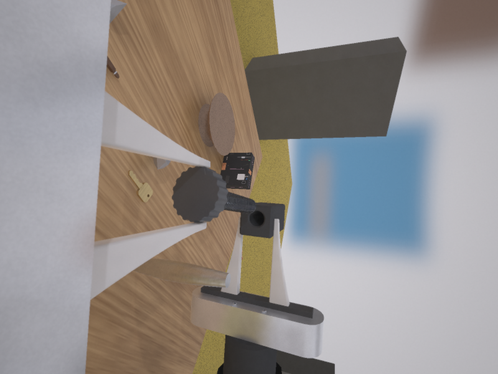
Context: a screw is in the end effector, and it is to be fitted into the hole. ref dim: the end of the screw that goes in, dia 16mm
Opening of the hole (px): [256, 218]
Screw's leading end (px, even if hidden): [249, 206]
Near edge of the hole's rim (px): [263, 217]
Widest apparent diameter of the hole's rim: 16 px
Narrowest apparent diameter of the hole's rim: 15 px
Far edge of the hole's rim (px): [249, 220]
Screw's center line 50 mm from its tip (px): [225, 200]
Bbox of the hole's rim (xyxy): [249, 210, 263, 226]
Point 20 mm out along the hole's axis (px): [250, 220]
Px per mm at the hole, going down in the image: 0.9
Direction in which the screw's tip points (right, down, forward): [0.40, 0.17, 0.90]
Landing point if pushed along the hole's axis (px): [255, 205]
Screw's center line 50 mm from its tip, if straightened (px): [229, 208]
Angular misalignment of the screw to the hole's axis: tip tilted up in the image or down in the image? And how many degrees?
Down, 8 degrees
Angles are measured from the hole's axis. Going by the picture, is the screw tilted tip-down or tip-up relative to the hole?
tip-down
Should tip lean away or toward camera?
away
